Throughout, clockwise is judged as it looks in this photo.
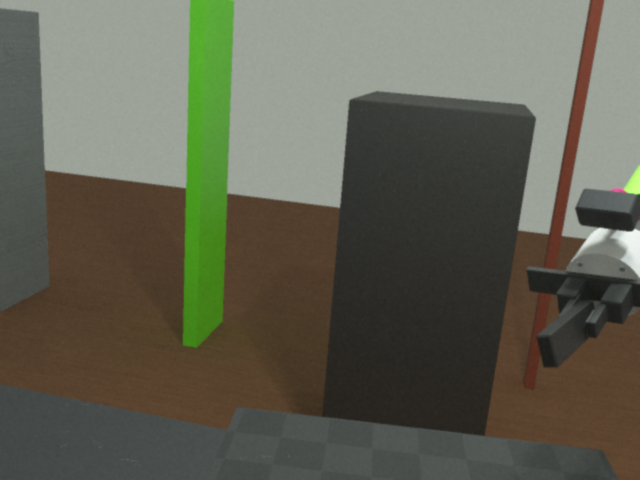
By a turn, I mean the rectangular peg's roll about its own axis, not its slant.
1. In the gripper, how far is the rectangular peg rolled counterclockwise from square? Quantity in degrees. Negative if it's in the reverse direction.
13

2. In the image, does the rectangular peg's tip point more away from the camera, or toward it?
Toward
